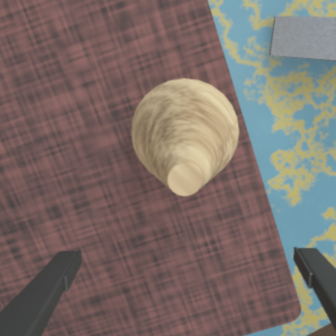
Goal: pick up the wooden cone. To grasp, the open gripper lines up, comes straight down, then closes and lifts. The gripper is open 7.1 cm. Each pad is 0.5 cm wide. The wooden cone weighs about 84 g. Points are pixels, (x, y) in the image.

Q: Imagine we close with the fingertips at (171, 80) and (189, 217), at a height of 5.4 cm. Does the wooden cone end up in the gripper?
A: Yes
